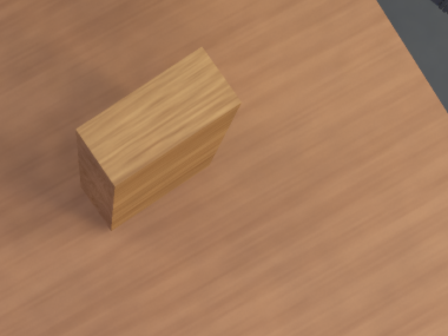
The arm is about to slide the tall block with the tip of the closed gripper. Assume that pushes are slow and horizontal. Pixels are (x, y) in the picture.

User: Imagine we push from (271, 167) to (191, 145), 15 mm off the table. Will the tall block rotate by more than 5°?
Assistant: Yes.
